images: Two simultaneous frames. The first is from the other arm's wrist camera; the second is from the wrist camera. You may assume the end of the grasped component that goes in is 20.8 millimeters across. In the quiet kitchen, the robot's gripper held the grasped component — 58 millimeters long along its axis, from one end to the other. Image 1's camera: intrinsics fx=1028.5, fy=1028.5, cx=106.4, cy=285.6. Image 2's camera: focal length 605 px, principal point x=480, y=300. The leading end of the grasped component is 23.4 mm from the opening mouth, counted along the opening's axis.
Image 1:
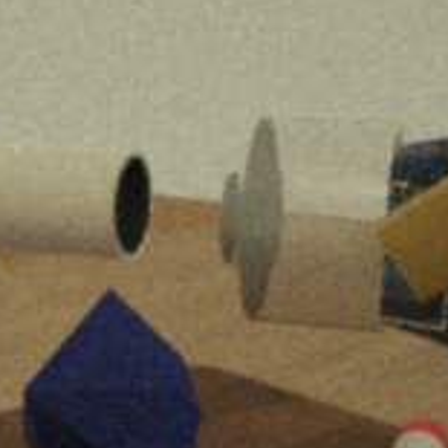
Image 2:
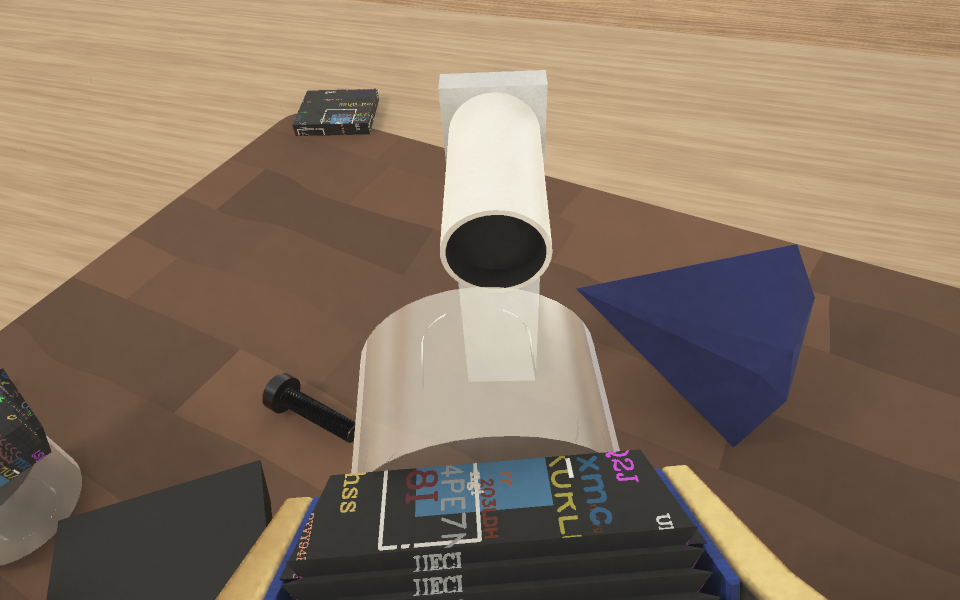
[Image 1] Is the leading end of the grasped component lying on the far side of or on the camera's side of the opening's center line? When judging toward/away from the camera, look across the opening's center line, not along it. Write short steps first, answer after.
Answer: Image 1: tip at x=230, y=216, opening at x=133, y=205
Image 2: tip at x=476, y=340, opening at x=495, y=254
Let g be the gap along the axis, d the offset away from image 1's camera, and s the offset downward in image 1
s ≈ 0.8 mm
In image 1 it looks 20.3 mm out along the axis: 0.93 g + 0.37 d = 20.3
In image 2 it looks -4.0 mm across the axis (right is positive): 0.99 d - 0.14 s = -4.0
Solving: g = 23.4 mm, d = -3.9 mm
Answer: Camera's side

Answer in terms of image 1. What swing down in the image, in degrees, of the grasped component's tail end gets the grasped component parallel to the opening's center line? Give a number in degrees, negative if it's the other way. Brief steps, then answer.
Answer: Tip at x=230, y=216
20 mm back along its center line: x=328, y=222
If it were straight, that would be at x=326, y=223
The difference has a component of 0.9 px up in the image
At about 4.98 px/mm, that's 0.9 / 4.98 = 0.2 mm
Its tail end leans asin(0.2 / 20) = 1° that way, so its tip points down in the image
Answer: +1

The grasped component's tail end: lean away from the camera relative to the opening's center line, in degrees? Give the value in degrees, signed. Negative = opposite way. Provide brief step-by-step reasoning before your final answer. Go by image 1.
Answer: If it were straight, the grasped component would be seen about 74° from end-on
It's seen about 78° from end-on
Its tail end leans 78 - 74 = 4° away from the camera, so its tip points towards the camera
Answer: +4

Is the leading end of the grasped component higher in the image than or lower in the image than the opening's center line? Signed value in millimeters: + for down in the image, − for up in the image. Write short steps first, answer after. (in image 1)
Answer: Tip at x=230, y=216, opening at x=133, y=205
Gap along the axis ≈ 23.4 mm
Pushed straight in, it lands at x=126, y=209
Its miss has a component of 3.7 px down in the image
Scale that way ≈ 4.59 px/mm
Offset = 3.7 / 4.59 = 0.8 mm
Answer: +0.8
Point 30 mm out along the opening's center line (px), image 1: x=266, y=215
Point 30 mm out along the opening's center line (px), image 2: x=497, y=367
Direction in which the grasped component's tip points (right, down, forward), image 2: [-0.07, -0.74, 0.67]
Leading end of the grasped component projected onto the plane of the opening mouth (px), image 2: x=477, y=255
